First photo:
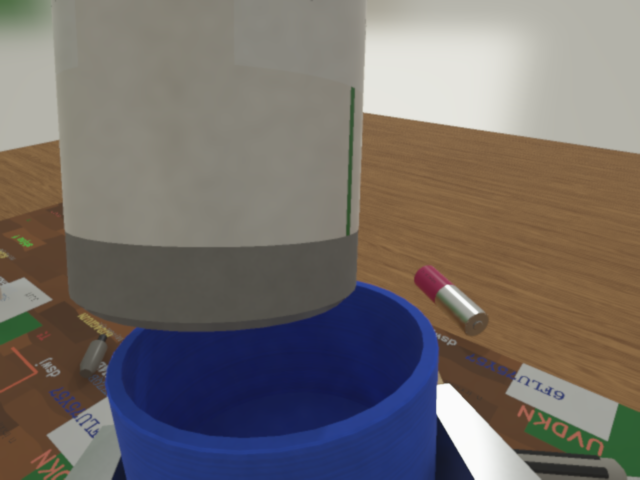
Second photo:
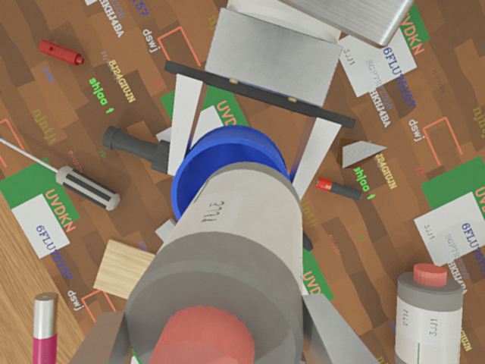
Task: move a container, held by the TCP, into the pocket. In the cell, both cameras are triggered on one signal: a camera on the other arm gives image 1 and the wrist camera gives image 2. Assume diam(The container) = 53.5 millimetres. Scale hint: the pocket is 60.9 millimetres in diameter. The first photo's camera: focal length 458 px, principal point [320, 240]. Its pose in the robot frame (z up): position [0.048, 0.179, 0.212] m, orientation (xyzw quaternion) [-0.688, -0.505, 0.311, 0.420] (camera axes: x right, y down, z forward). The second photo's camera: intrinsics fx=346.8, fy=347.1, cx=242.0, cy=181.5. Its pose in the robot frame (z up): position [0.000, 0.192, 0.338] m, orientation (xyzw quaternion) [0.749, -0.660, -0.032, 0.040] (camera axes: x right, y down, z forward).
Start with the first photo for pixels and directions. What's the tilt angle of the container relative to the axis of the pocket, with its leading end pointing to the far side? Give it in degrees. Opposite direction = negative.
-8
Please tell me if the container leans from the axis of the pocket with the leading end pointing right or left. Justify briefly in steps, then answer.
Leading end at [221, 288]
50 mm back along its center line: [219, 23]
If it were straight, that would be at [185, 12]
The difference has a component of 31.4 px right
At about 5.84 px/mm, that's 31.4 / 5.84 = 5.4 mm
Its back end leans asin(5.4 / 50) = 6° that way, so its leading end points left
=> Left
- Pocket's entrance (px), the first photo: [275, 334]
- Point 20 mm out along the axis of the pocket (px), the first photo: [267, 244]
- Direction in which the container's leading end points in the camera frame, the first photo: [-0.02, 0.99, 0.15]
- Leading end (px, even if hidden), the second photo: [249, 209]
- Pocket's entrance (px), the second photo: [231, 198]
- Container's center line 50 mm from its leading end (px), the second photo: [231, 267]
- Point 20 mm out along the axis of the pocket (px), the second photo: [229, 210]
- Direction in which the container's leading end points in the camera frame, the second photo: [0.15, -0.37, 0.92]
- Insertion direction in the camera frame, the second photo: [0.02, -0.27, 0.96]
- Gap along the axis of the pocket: 11.9 mm
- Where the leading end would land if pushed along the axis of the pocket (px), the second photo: [249, 202]
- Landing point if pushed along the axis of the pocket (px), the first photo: [228, 341]
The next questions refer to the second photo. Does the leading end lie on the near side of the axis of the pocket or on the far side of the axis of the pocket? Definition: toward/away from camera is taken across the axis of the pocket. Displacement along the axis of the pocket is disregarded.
Far side
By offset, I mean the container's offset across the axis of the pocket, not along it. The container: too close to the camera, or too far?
Too far
